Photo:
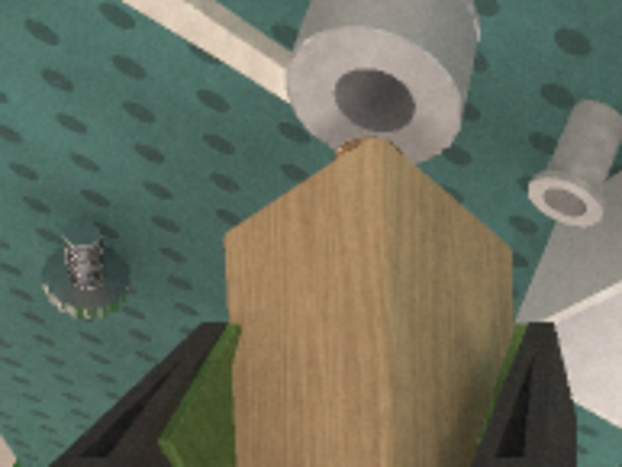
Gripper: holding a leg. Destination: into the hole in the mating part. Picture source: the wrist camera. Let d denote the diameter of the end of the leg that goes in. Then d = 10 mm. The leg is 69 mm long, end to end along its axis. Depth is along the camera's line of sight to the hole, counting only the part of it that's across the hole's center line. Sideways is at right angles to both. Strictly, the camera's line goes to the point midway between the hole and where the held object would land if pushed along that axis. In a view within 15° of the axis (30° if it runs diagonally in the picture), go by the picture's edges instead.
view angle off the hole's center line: 38 degrees
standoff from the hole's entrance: 11.2 mm

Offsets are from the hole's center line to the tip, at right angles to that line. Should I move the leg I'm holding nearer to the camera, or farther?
I should move it nearer.

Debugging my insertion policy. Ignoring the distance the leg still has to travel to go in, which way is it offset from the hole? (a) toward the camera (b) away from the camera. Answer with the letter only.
b
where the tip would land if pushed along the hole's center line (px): [383, 115]
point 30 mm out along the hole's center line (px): [336, 239]
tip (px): [370, 163]

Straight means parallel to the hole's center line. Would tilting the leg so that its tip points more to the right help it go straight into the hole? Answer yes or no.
yes

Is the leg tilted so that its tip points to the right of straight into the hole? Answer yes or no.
no
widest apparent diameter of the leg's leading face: 73 px
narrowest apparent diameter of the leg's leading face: 54 px
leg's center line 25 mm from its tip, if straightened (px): [337, 285]
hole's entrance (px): [375, 101]
